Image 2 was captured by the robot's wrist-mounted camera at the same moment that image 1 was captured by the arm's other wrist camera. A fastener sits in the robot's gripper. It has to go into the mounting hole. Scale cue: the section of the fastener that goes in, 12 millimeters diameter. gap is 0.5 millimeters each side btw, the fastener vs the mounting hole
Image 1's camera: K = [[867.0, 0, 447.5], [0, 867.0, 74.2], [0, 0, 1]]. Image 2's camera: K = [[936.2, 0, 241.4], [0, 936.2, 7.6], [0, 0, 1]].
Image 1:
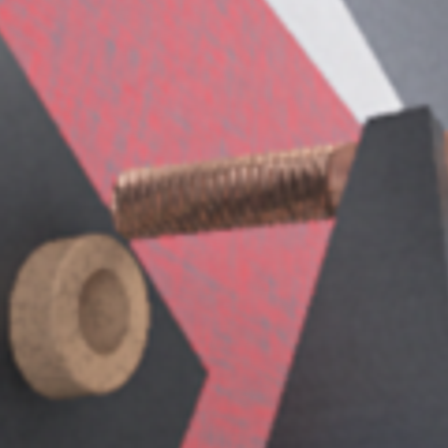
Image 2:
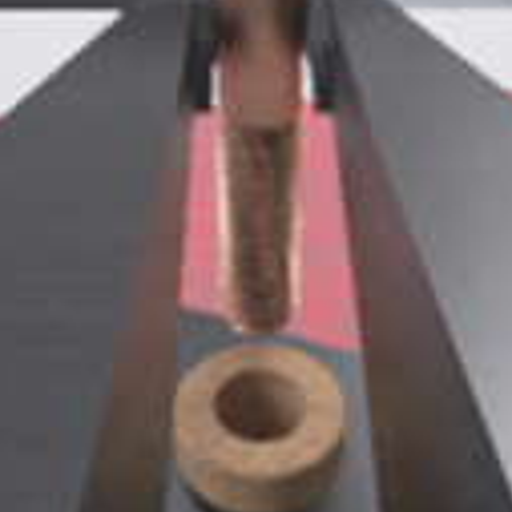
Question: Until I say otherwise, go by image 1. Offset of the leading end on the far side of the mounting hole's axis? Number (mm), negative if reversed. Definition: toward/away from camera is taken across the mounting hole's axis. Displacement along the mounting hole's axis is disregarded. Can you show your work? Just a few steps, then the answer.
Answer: Image 1: leading end at (131, 205), mounting hole at (104, 311)
Image 2: leading end at (257, 308), mounting hole at (260, 404)
Let g be the gap along the axis, d the offset away from image 1's camera, and s the offset downward in image 1
s ≈ -15.7 mm
In image 1 it looks 5.1 mm out along the axis: 0.82 g + 0.57 d + 0.04 s = 5.1
In image 2 it looks -0.4 mm across the axis (right is positive): 0.85 d + 0.52 s = -0.4
Solving: g = 0.6 mm, d = 9.1 mm
Final answer: 9.1
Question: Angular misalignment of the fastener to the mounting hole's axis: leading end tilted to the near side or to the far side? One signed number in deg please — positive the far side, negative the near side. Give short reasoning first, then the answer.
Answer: If it were straight, the fastener would be seen about 57° from end-on
It's seen about 56° from end-on
Its back end leans 57 - 56 = 1° to the near side, so its leading end points to the far side
Final answer: 1
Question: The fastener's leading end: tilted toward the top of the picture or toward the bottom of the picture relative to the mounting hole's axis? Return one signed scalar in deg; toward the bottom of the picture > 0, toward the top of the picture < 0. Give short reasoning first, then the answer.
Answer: Leading end at (131, 205)
30 mm back along its center line: (299, 186)
If it were straight, that would be at (300, 174)
The difference has a component of 11.8 px toward the bottom of the picture
At about 6.39 px/mm, that's 11.8 / 6.39 = 1.8 mm
Its back end leans asin(1.8 / 30) = 3° that way, so its leading end points toward the top of the picture
Final answer: -3
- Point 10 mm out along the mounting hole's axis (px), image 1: (163, 302)
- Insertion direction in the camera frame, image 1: [-0.96, 0.19, 0.20]
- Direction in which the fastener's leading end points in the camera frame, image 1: [-0.96, 0.13, 0.24]
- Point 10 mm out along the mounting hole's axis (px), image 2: (260, 347)
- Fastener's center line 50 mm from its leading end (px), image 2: (261, 24)
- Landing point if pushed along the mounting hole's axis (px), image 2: (257, 311)
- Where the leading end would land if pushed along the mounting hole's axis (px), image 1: (128, 205)
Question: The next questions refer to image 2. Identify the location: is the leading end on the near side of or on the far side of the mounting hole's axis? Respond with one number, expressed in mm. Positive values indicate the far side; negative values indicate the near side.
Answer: 18.2
